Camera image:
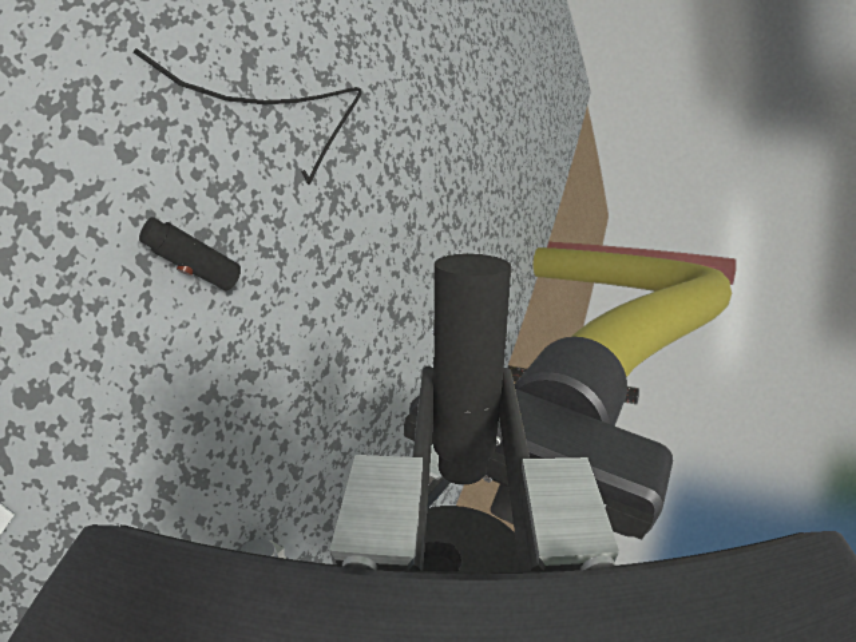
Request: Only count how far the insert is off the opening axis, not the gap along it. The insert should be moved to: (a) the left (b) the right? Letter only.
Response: a
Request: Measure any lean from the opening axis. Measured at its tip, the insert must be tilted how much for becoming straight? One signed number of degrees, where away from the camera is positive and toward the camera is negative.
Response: +2.4°
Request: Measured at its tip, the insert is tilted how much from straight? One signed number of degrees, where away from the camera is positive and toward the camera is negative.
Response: -2.4°
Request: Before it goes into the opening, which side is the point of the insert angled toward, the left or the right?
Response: It's angled toward the right.
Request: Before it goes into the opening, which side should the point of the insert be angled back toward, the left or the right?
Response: It should be angled back toward the left.
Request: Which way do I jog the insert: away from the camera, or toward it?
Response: toward
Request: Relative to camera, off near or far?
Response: Far
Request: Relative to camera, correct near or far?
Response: Near
